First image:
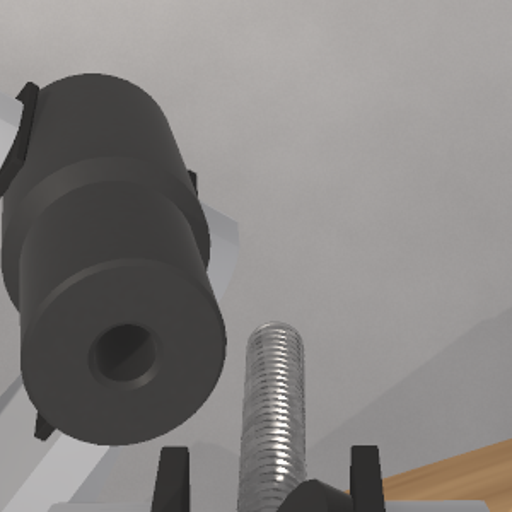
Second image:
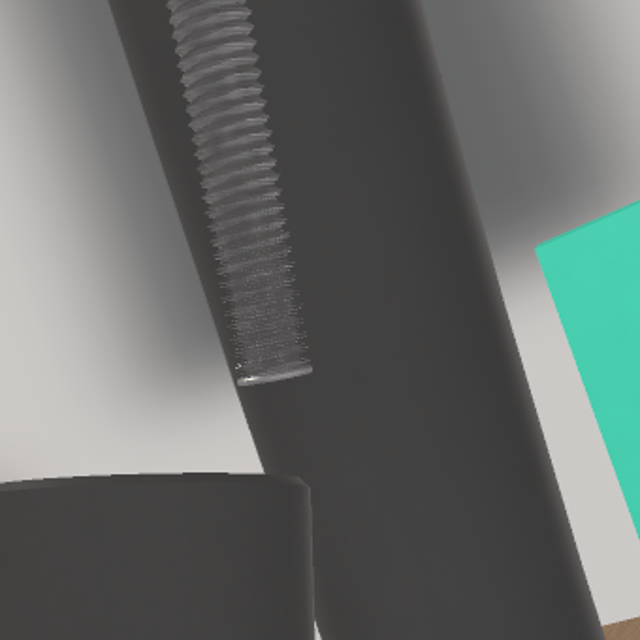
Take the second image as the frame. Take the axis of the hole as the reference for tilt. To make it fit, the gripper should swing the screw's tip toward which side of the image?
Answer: Left
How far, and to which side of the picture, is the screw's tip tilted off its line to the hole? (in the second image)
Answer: 9° to the right
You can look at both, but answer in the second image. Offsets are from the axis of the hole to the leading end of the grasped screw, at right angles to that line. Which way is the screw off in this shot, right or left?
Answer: It's off to the right.
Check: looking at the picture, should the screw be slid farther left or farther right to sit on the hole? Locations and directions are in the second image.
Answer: Farther left
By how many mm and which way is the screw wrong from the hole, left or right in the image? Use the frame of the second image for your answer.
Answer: 6.5 mm right
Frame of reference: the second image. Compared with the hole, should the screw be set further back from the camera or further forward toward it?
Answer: Further forward
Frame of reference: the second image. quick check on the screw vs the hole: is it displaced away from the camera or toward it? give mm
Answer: away from the camera, 7.9 mm
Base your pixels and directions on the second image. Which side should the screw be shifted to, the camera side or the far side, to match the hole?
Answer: The camera side, 7.9 mm.
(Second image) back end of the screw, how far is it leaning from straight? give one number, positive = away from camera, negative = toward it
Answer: -9°
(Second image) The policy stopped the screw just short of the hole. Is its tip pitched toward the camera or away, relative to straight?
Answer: Its tip is pitched away from the camera.
